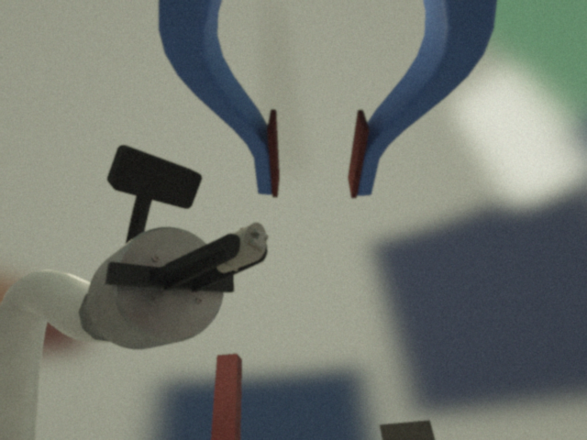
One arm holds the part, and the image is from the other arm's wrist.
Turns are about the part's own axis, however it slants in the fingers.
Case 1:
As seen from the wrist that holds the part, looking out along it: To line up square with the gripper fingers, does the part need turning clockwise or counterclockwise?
Clockwise
